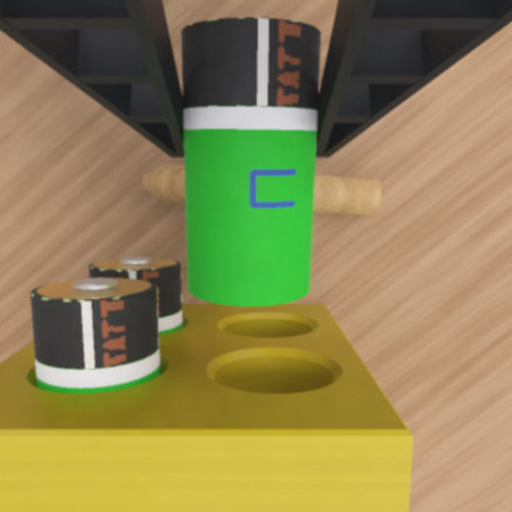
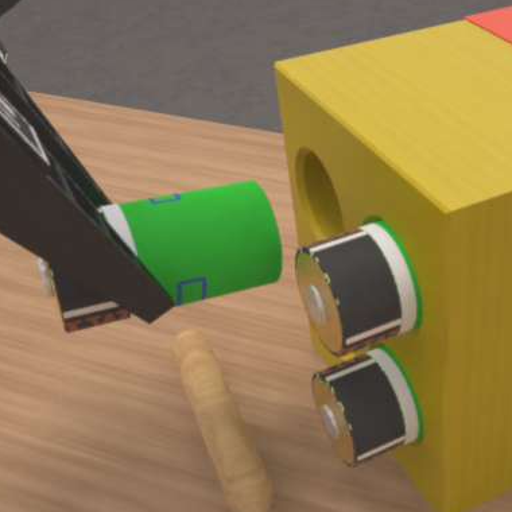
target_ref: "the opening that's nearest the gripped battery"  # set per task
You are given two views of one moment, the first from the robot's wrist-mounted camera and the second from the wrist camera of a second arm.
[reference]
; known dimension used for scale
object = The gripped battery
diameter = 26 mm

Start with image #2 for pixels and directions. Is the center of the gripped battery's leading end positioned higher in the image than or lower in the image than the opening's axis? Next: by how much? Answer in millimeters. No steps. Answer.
lower, 3 mm
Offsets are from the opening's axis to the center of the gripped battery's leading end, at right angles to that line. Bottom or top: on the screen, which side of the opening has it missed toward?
bottom
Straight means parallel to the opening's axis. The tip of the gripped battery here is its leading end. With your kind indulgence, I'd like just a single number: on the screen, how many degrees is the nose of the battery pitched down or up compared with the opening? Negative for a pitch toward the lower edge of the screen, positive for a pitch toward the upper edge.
-5°
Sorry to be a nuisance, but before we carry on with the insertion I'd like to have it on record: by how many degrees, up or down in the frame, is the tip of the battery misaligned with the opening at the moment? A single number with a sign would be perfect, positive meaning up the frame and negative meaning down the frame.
-5°
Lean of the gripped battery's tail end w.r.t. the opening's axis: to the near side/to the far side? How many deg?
near side, 3°
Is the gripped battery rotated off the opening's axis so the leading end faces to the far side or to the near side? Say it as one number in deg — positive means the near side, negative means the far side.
-3
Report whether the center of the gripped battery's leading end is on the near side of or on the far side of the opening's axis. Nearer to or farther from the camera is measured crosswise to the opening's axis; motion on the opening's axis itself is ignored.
near side
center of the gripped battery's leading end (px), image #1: (248, 288)
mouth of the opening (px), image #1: (273, 367)
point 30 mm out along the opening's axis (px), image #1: (275, 231)
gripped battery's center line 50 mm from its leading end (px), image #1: (251, 31)
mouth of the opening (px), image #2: (318, 202)
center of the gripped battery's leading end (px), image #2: (263, 231)
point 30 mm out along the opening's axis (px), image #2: (209, 236)
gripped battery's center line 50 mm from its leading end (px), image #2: (48, 277)
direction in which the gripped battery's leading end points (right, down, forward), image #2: [0.86, -0.25, 0.44]
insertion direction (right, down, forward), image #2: [0.86, -0.34, 0.38]
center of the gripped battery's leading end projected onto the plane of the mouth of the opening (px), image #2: (327, 211)
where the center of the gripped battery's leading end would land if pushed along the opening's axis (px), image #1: (248, 367)
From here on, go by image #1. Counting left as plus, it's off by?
6 mm
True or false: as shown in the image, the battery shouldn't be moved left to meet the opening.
True
